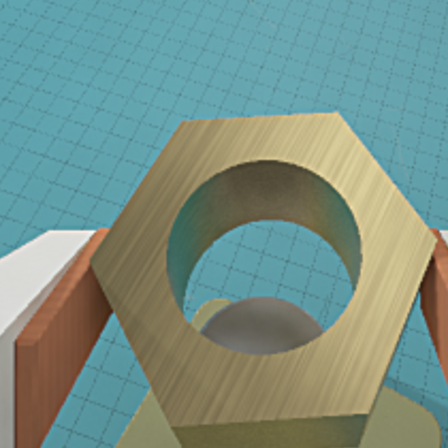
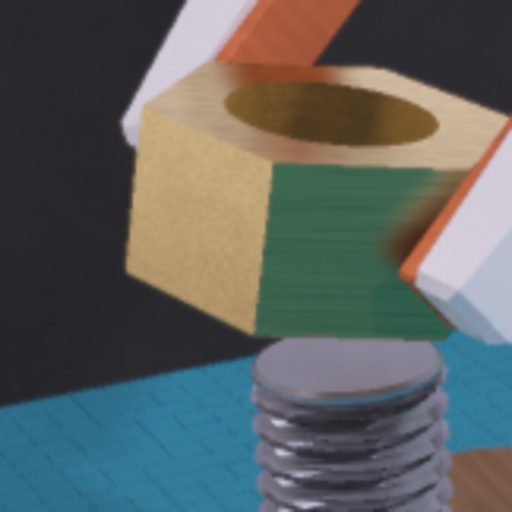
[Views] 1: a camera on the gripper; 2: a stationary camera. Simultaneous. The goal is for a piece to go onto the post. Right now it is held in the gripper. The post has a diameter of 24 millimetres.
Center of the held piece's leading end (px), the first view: [269, 302]
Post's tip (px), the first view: [263, 368]
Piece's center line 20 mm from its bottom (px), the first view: [264, 251]
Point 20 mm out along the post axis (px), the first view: [277, 309]
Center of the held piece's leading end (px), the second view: [311, 278]
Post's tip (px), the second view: [346, 358]
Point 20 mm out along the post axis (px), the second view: [336, 199]
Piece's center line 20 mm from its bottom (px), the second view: [330, 116]
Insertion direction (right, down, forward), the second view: [0.08, 0.95, 0.30]
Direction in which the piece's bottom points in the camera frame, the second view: [-0.09, 0.94, 0.32]
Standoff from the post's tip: 11.5 mm
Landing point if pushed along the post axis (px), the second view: [317, 370]
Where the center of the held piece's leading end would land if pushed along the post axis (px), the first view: [262, 335]
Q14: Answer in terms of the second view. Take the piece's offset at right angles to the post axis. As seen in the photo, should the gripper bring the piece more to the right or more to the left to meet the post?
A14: It should bring it more to the right.
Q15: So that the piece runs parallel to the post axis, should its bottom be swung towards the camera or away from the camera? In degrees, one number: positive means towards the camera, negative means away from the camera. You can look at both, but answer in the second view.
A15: 1
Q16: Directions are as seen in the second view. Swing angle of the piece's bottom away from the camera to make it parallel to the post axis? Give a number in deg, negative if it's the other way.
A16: -1
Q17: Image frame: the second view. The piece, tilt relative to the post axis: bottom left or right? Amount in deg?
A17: Left, 10 degrees
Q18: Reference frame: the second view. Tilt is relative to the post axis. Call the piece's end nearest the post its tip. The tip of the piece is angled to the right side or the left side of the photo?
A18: It is angled to the left side.
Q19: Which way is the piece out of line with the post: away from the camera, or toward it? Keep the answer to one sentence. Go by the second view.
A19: It is out of line toward the camera.
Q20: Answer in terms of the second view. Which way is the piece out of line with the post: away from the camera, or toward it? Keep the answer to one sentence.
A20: It is out of line toward the camera.
